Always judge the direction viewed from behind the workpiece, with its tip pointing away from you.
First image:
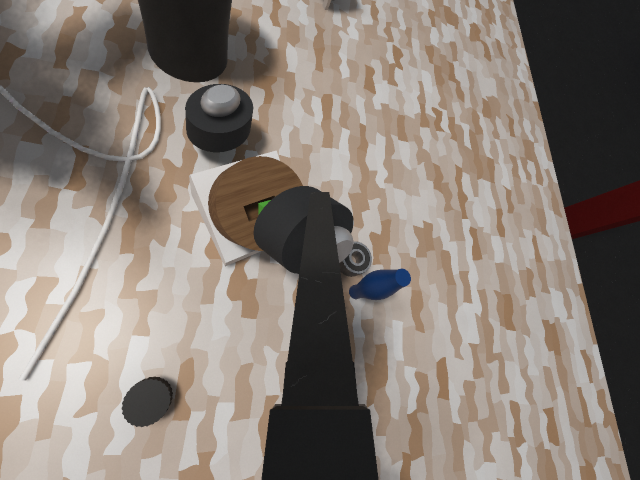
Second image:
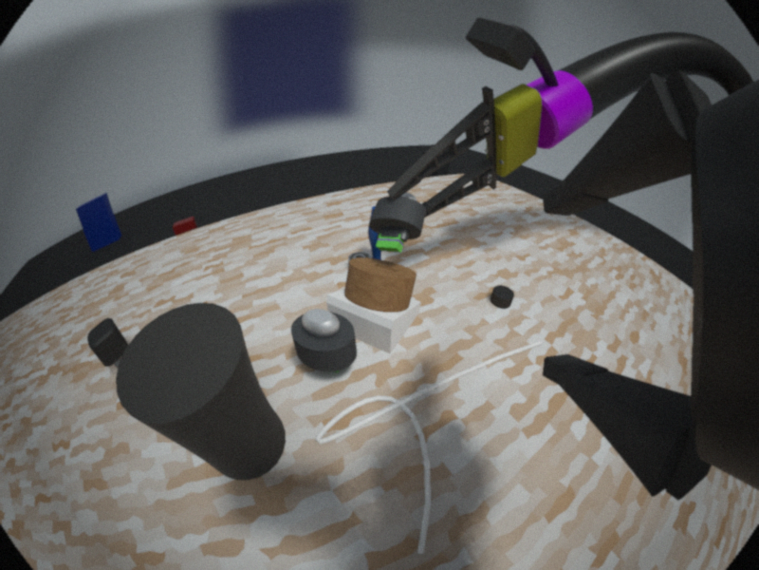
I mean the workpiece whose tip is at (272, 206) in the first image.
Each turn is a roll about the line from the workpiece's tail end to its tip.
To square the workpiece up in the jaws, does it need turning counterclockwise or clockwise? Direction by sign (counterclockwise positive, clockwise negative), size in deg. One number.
+8
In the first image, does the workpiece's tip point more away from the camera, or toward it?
away
